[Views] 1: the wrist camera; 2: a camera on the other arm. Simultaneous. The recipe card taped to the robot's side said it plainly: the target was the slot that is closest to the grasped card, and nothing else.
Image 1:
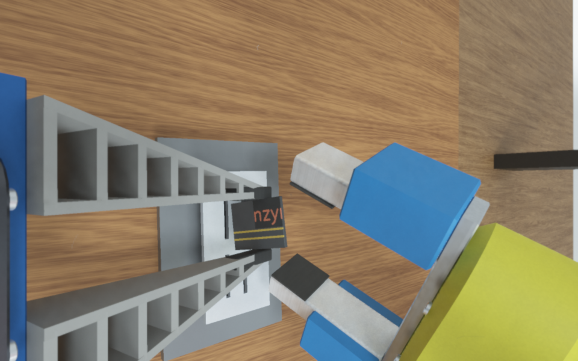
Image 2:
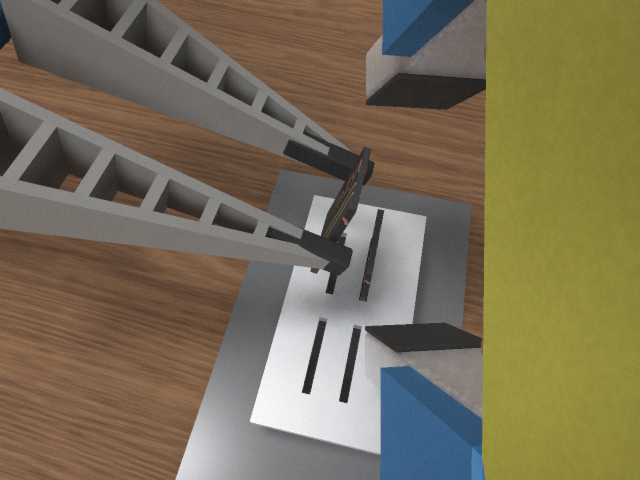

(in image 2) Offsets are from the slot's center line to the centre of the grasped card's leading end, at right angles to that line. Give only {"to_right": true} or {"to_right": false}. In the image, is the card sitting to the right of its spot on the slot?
{"to_right": false}
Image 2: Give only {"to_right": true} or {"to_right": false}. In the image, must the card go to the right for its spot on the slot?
{"to_right": true}
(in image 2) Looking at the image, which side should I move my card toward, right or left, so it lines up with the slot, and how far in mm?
Right, 5 mm
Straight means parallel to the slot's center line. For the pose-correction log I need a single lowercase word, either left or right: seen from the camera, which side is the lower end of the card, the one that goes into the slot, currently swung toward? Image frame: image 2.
left
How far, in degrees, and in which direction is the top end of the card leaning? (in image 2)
17° to the right
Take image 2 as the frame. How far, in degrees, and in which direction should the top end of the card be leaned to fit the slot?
17° to the left
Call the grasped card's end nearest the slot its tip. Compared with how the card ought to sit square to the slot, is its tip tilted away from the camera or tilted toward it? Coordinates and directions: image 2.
Toward it
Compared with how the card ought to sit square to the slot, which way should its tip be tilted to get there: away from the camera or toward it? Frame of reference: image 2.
Away from the camera
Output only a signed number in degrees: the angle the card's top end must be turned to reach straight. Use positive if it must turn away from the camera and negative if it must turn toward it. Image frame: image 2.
-6
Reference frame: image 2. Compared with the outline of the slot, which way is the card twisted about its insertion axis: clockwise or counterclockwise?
It's twisted clockwise.
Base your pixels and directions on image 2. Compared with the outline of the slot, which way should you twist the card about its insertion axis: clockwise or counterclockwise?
Twist it counterclockwise.
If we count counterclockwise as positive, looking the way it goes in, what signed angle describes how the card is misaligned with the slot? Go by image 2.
-2°
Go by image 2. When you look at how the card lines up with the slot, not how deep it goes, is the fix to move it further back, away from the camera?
Yes
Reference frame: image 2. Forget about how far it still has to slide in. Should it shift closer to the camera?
No
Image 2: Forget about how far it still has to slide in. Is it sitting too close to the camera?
Yes
